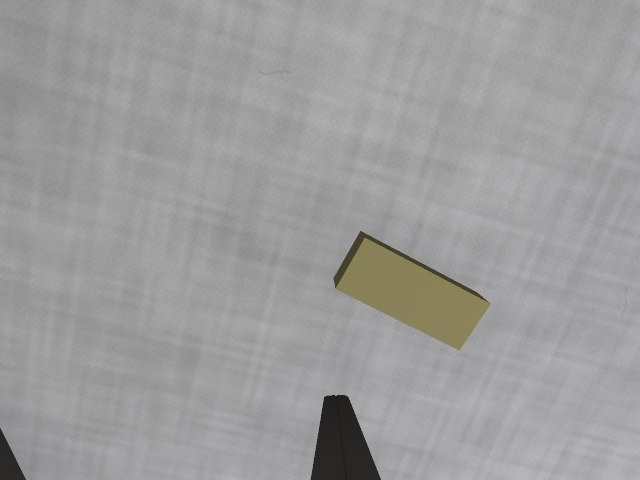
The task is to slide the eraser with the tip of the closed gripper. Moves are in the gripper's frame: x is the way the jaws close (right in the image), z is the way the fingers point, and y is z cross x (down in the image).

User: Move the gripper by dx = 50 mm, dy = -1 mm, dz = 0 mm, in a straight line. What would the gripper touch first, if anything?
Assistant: Nothing

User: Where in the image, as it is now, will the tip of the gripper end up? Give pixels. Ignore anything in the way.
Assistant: (456, 398)

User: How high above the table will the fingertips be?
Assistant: 6 mm
